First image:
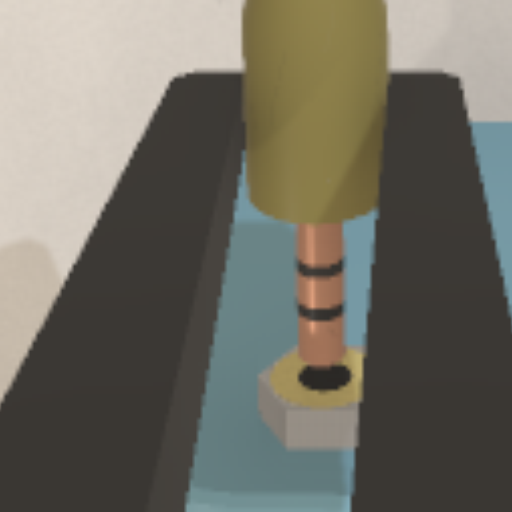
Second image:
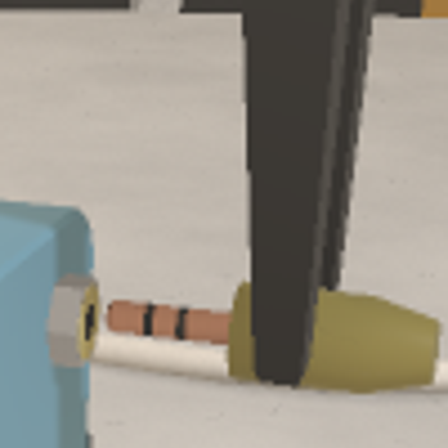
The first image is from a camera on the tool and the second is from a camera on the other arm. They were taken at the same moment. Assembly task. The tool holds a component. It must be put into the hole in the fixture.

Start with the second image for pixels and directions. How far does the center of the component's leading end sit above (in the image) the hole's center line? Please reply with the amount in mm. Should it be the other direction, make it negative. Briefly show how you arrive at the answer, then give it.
Leading end at x=108, y=315, hole at x=89, y=322
Gap along the axis ≈ 2.1 mm
Pushed straight in, it lands at x=89, y=313
Its miss has a component of 9.1 px toward the top of the picture
Scale that way ≈ 9.4 px/mm
Offset = 9.1 / 9.4 = 1.0 mm
Answer: 1.0
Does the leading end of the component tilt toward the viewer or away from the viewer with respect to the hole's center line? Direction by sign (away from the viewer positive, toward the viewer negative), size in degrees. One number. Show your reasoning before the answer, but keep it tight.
If it were straight, the component would be seen about 76° from end-on
It's seen about 76° from end-on
Its rear end leans 76 - 76 = 0°
Answer: 0
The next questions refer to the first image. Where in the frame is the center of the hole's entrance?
x=325, y=376
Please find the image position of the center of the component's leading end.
x=322, y=358
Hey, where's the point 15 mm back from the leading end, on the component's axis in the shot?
x=318, y=176
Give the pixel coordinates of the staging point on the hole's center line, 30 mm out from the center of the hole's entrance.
x=317, y=6
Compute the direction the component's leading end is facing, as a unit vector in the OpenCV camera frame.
[0.00, 0.95, 0.31]
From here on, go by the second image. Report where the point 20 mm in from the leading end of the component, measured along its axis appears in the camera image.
x=294, y=336
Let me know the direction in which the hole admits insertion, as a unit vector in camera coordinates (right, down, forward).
[-0.95, -0.11, 0.29]
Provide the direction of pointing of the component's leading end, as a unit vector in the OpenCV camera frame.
[-0.95, -0.11, 0.29]
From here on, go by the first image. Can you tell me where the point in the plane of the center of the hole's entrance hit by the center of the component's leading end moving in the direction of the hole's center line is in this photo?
x=322, y=384
